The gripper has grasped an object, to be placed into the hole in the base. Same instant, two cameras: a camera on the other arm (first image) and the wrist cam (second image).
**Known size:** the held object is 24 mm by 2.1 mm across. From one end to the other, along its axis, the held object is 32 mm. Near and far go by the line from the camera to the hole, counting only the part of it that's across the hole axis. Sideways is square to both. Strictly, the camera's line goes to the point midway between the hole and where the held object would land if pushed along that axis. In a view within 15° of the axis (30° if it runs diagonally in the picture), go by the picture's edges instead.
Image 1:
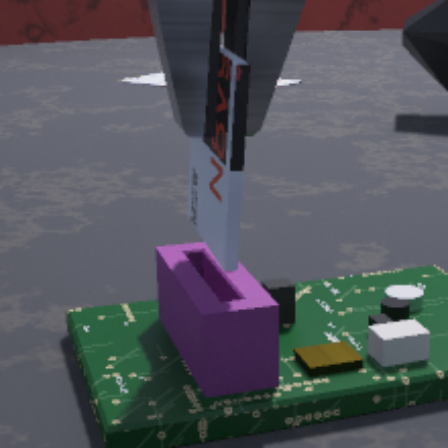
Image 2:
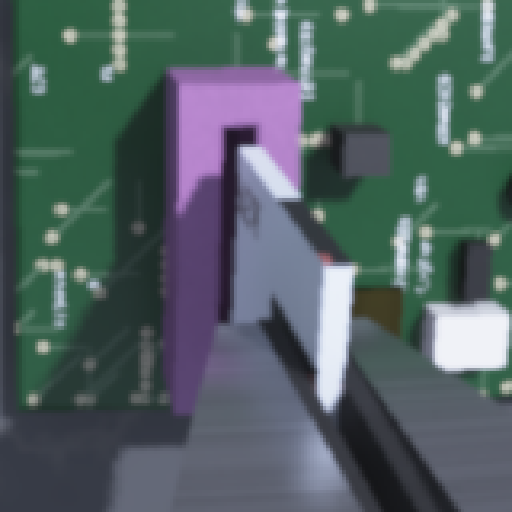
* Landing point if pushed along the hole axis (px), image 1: (211, 273)
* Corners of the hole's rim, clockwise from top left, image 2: (222, 128), (257, 127), (249, 374), (216, 375)
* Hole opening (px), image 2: (237, 254)
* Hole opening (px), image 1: (211, 273)
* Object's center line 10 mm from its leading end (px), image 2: (266, 308)
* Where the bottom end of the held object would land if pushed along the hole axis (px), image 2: (237, 255)
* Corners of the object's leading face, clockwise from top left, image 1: (187, 217), (199, 217), (237, 271), (224, 272)
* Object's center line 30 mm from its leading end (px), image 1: (220, 61)
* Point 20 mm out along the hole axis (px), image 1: (208, 154)
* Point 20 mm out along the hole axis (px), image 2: (269, 314)
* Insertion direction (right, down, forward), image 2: [0.07, -0.16, 0.98]

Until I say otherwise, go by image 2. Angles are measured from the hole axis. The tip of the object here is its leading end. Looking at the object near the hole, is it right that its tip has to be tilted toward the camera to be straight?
No
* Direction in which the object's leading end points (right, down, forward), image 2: [0.02, -0.24, 0.97]

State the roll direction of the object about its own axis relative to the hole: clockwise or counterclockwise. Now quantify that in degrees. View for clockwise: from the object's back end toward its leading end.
0 degrees
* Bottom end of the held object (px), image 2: (245, 269)
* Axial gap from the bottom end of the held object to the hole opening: 5 mm
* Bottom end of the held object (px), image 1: (210, 242)
